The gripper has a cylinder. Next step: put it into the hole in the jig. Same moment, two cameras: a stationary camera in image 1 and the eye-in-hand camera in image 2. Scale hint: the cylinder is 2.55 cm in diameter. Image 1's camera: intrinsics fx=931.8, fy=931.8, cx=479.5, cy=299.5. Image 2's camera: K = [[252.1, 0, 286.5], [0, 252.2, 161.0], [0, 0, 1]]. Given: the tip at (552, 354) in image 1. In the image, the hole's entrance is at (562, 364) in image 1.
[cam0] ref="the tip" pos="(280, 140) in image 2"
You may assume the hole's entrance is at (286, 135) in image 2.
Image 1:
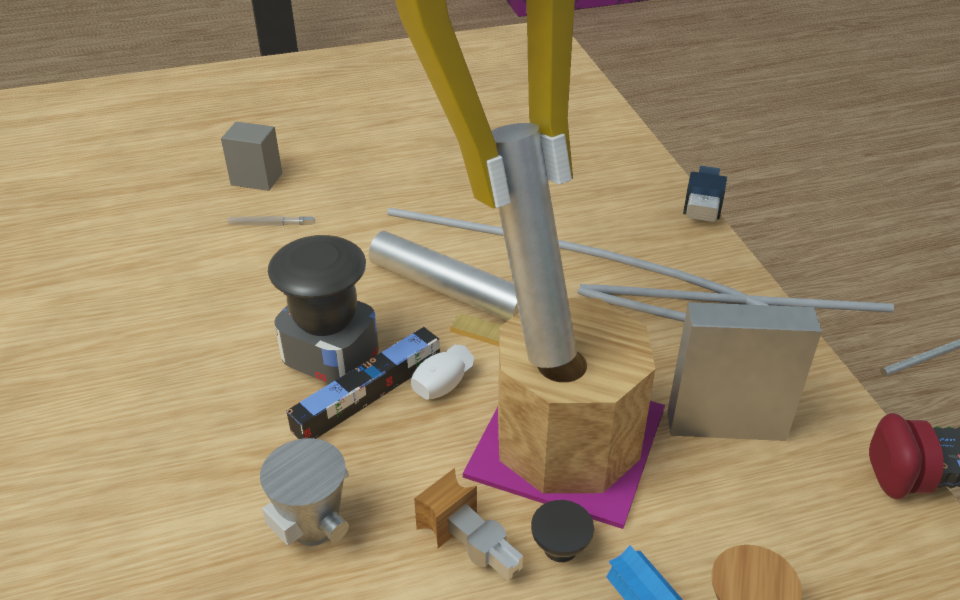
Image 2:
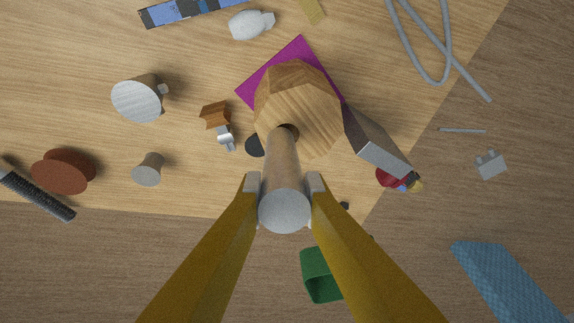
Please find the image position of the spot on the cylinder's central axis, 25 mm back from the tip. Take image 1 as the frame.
(544, 312)
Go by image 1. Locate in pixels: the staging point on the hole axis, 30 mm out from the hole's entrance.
(565, 322)
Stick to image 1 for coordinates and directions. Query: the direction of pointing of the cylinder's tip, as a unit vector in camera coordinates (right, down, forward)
[0.19, 0.87, 0.45]
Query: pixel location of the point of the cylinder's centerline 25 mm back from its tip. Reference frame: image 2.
(280, 149)
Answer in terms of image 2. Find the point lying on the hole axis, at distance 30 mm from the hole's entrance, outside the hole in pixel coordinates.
(289, 153)
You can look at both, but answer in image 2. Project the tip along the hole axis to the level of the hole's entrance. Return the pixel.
(279, 134)
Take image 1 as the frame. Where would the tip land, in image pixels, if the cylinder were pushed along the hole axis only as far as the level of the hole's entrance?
(551, 367)
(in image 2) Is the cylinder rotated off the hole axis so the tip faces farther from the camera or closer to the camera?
Farther
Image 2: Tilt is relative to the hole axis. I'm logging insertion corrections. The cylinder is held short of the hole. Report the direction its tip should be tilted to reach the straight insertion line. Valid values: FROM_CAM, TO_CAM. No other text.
TO_CAM
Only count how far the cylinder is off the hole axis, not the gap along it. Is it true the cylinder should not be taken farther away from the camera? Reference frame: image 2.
No
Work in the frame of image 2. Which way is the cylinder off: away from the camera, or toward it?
toward
